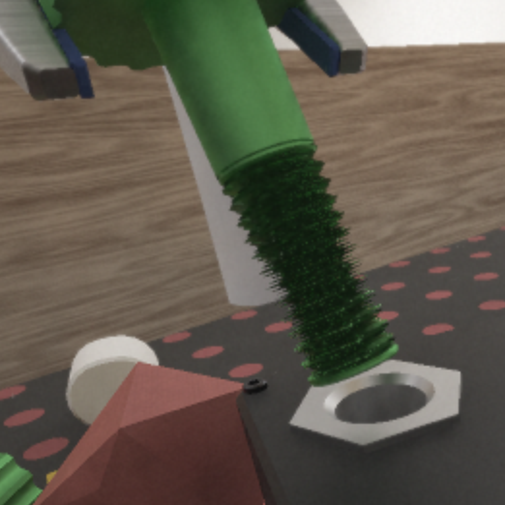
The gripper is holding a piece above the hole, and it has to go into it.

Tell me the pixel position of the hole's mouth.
(379, 396)

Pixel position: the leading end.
(355, 368)

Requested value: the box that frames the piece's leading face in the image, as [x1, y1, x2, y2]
[314, 350, 397, 387]

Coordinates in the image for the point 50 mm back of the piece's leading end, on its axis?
(248, 120)

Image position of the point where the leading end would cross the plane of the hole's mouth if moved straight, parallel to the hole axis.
(364, 418)

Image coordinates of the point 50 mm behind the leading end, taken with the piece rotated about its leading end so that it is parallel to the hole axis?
(306, 93)

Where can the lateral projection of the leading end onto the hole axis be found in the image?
(371, 348)

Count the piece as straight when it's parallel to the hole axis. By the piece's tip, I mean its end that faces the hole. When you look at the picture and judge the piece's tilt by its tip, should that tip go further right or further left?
The tip should go further left.

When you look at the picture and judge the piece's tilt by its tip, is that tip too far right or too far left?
The tip is too far right.

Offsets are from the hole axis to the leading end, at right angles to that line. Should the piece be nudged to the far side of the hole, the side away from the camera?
Yes

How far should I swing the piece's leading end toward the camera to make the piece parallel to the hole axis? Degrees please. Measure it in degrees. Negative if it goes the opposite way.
-14
